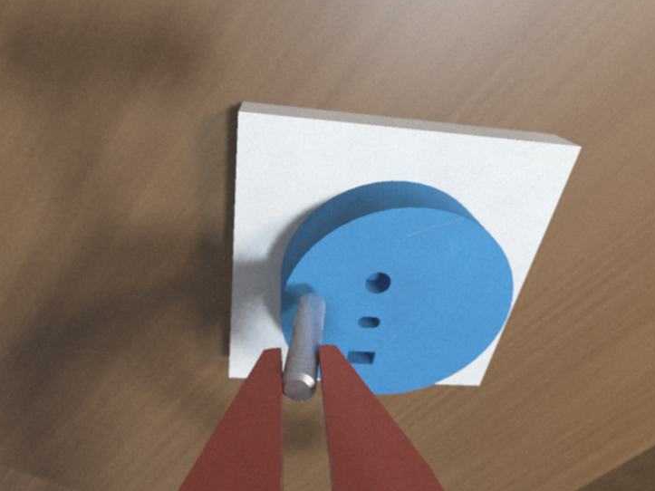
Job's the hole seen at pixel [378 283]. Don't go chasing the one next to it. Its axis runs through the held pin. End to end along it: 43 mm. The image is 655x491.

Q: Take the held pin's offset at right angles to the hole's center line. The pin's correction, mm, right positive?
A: 25 mm
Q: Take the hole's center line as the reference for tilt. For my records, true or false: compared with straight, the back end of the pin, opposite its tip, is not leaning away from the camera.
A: True
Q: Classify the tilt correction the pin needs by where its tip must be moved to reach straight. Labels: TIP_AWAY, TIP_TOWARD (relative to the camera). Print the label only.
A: TIP_TOWARD
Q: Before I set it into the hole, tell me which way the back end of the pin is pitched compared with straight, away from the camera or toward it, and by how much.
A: Toward the camera by 9°
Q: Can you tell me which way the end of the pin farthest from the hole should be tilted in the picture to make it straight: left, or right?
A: Right
